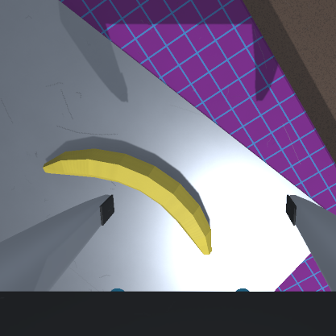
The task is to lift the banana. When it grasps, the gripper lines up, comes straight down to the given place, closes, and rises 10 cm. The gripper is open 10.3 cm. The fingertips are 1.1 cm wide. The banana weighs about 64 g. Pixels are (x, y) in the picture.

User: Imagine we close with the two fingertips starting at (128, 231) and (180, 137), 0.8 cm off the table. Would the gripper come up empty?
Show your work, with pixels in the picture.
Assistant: Way in: clear.
The fingers overlap it by 1.6 cm from their tips.
Width at the pads: 2.8 cm
Once gripped, the pads press on it about 5° from head-on.
Weight: about 64 g
Center of mass: (142, 187), 1.2 cm horizontally from the middle of where it's gripped
The pads can hold that.
Answer: No
